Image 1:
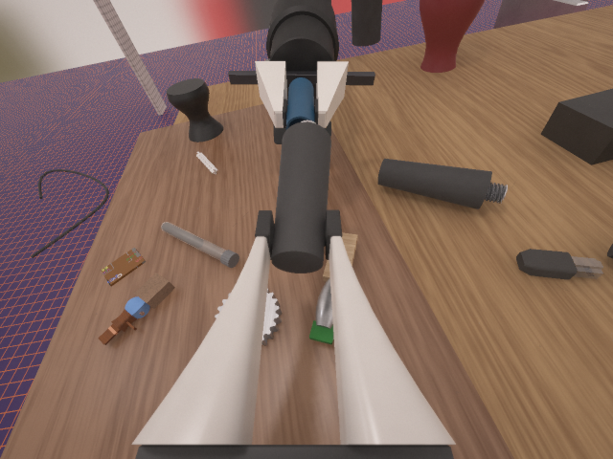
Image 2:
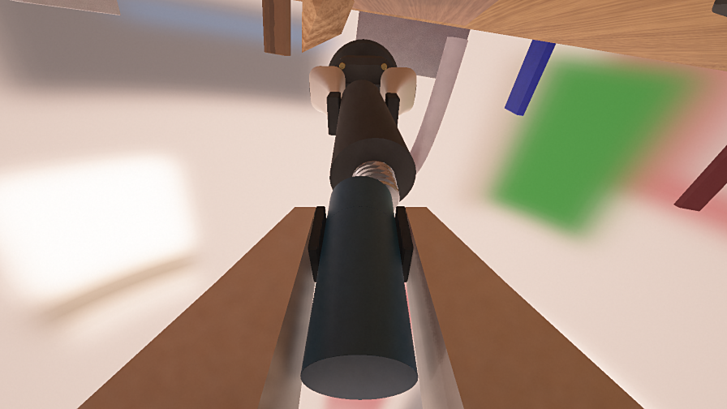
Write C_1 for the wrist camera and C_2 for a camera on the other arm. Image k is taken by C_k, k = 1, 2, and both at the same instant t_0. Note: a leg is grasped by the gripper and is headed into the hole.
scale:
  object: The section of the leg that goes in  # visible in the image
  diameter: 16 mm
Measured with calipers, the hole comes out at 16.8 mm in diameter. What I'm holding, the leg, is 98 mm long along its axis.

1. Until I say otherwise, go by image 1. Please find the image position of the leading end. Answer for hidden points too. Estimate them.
[307, 129]
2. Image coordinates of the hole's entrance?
[300, 129]
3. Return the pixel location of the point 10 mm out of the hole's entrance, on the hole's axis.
[300, 138]
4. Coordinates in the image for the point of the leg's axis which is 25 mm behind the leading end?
[305, 155]
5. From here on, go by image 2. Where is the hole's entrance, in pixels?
[361, 202]
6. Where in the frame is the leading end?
[376, 201]
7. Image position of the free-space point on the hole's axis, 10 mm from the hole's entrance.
[361, 185]
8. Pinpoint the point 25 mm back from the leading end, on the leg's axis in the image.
[370, 162]
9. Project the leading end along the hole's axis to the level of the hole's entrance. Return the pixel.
[376, 206]
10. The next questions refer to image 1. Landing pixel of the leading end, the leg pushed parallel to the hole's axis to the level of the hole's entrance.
[307, 127]
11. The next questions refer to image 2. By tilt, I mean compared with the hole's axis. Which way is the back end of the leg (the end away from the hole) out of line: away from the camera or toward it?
Toward it
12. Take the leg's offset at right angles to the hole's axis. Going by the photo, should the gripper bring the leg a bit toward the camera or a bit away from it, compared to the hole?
A bit toward the camera, 2 mm.
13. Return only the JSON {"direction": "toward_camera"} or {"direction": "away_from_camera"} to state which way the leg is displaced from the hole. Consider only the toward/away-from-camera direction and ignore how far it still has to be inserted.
{"direction": "away_from_camera"}
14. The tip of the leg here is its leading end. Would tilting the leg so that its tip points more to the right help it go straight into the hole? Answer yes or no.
no
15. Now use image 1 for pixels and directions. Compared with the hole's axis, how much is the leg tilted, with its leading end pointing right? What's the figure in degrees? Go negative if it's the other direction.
3
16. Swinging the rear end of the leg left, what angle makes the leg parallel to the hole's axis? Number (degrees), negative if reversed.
-3
